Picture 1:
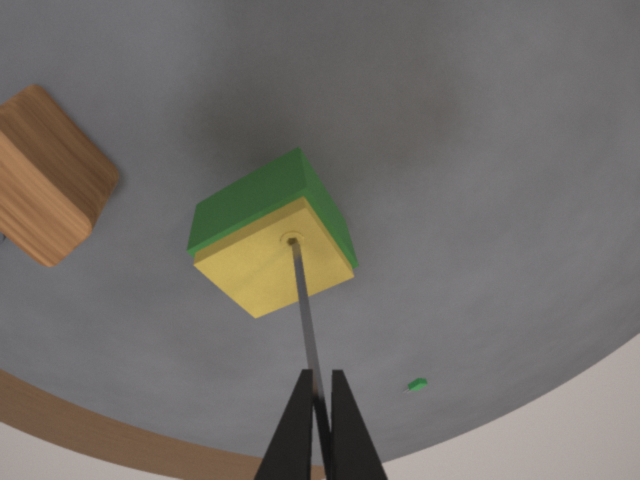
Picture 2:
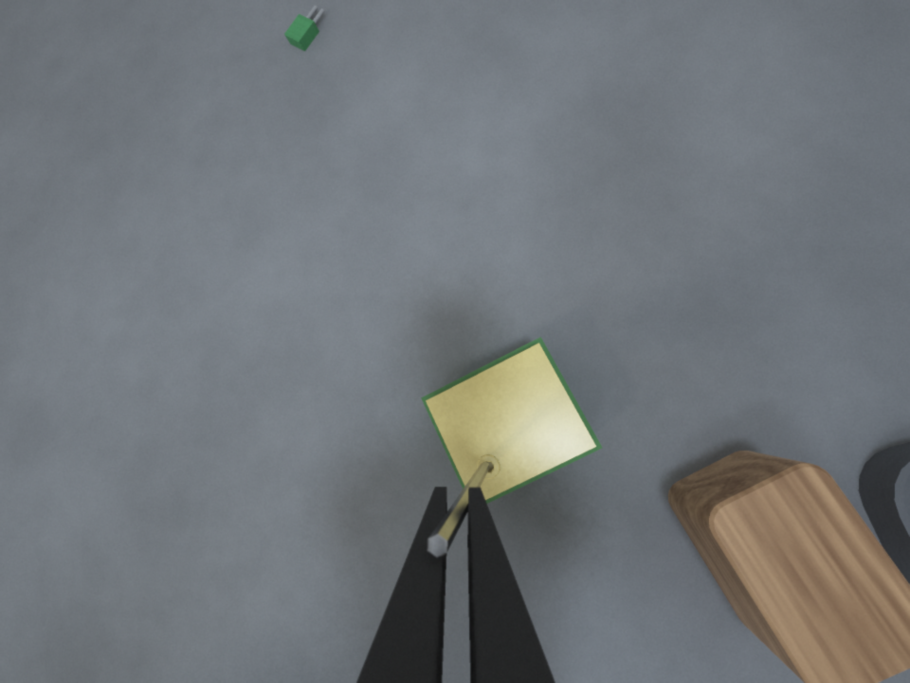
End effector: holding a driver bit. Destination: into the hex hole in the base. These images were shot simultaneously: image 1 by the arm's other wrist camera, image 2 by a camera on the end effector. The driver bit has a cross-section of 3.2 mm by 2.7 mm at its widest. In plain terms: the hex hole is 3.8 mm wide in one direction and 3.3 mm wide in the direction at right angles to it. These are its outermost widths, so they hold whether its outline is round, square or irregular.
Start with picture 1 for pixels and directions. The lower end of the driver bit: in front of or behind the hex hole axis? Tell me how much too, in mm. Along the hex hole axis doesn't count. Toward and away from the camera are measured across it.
1 mm behind
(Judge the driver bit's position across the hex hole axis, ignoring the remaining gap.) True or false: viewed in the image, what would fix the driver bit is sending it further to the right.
False
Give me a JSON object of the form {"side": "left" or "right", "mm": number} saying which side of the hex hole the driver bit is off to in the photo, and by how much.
{"side": "right", "mm": 1}
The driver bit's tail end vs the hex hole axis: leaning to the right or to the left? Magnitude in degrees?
1° right
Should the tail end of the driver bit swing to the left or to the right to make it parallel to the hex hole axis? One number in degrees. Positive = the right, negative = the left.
-1
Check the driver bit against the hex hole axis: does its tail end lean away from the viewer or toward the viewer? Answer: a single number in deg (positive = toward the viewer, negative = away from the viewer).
-1
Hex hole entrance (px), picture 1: [292, 242]
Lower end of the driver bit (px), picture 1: [295, 246]
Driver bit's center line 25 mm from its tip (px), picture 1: [304, 308]
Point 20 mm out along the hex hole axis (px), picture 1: [297, 289]
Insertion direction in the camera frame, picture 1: [-0.13, -0.67, 0.73]
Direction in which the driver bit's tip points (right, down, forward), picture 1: [-0.15, -0.68, 0.72]
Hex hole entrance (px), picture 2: [488, 467]
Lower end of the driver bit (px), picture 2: [485, 466]
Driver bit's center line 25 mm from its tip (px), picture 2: [476, 480]
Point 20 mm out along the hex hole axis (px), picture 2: [483, 478]
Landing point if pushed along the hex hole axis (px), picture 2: [485, 465]
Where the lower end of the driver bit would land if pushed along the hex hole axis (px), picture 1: [295, 243]
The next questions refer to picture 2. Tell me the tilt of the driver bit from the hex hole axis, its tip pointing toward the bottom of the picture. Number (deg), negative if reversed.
1
